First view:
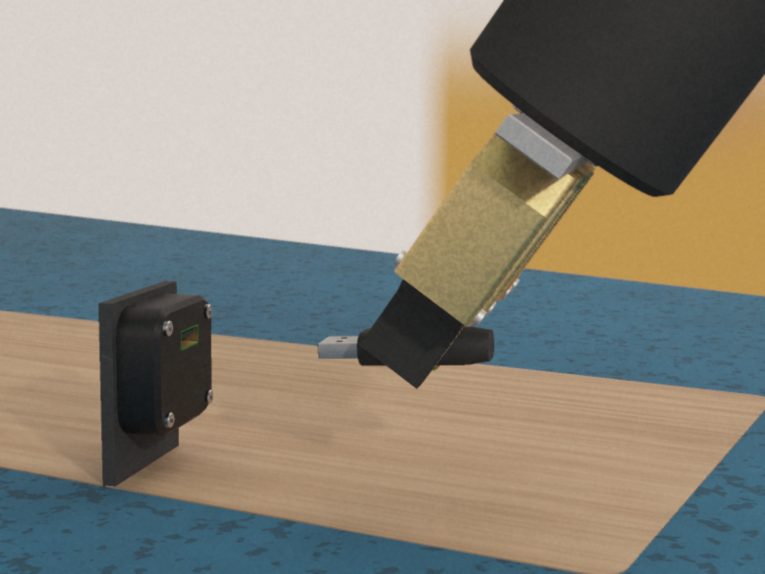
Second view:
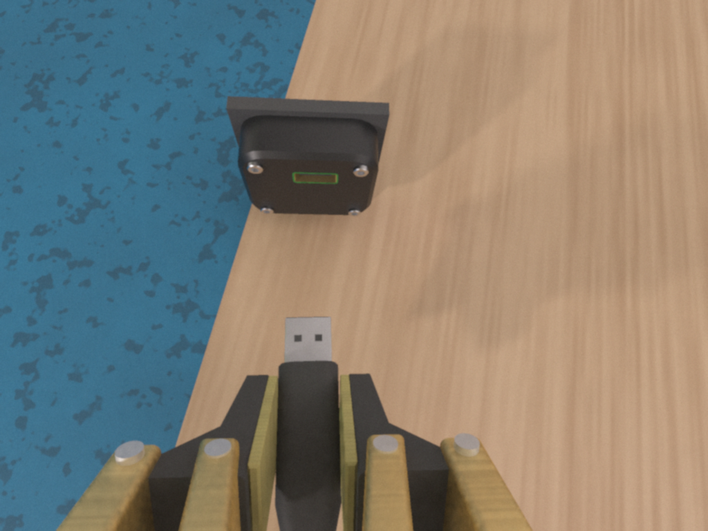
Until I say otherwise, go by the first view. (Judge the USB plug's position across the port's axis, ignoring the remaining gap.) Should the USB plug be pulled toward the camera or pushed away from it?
pushed

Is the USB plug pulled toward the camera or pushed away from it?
pulled

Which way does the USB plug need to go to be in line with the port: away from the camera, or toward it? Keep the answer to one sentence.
It needs to go away from the camera.

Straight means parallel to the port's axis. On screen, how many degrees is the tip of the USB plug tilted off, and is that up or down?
4°, down

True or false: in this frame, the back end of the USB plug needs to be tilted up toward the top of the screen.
False

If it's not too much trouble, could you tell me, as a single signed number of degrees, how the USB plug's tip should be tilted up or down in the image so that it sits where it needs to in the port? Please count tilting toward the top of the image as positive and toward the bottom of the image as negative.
+4°
